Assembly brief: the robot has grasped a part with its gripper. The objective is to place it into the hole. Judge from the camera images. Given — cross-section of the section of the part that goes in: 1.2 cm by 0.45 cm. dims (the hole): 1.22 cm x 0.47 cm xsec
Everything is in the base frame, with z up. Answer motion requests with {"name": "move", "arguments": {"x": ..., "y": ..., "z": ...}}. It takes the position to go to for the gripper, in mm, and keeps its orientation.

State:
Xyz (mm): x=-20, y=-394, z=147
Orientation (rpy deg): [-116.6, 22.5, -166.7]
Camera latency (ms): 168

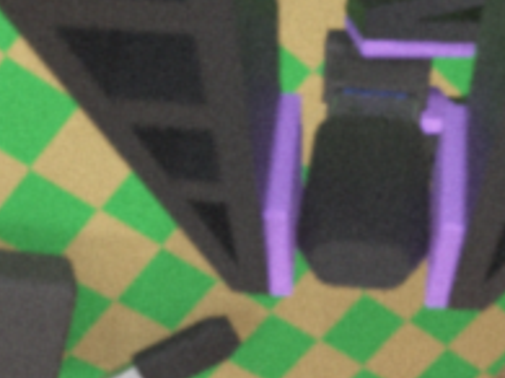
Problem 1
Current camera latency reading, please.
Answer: 168 ms
